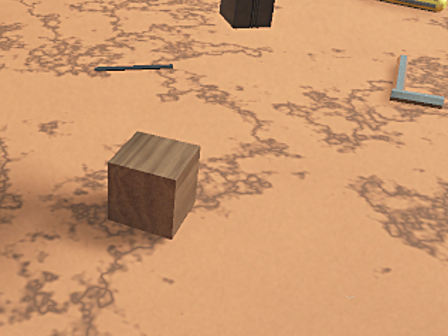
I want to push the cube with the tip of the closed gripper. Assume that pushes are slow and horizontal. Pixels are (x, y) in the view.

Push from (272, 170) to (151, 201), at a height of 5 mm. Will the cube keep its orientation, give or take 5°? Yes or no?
No
